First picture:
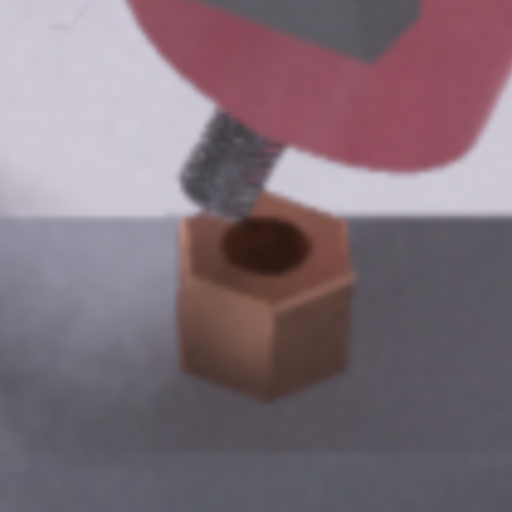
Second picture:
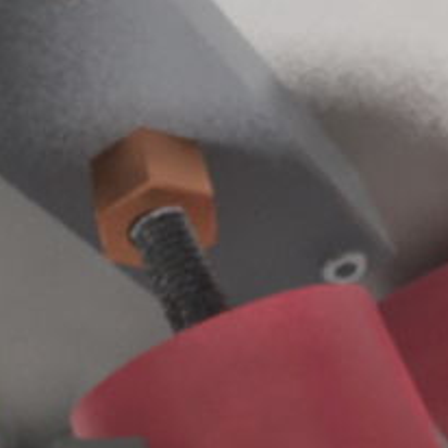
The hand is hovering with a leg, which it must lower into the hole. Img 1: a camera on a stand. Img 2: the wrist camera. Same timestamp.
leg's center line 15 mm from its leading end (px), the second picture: (222, 365)
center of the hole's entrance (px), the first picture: (265, 245)
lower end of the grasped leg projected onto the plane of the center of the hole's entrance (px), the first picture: (212, 225)
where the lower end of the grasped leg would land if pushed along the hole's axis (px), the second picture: (154, 201)
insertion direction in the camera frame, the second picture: [-0.09, -0.66, 0.75]
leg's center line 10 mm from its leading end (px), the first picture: (272, 89)
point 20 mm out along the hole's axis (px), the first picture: (278, 23)
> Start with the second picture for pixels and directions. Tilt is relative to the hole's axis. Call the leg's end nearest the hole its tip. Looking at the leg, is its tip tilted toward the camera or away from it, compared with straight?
toward
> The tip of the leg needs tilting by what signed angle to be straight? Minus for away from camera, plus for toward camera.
-19°
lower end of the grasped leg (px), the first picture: (213, 194)
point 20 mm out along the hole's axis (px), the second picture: (190, 400)
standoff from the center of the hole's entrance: 3.0 mm
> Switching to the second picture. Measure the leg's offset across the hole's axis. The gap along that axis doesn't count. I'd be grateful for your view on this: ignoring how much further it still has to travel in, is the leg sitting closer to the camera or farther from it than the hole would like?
closer
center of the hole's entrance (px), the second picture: (158, 231)
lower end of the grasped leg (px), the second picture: (158, 223)
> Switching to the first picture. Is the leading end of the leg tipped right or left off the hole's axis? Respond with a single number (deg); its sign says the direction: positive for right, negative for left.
-22
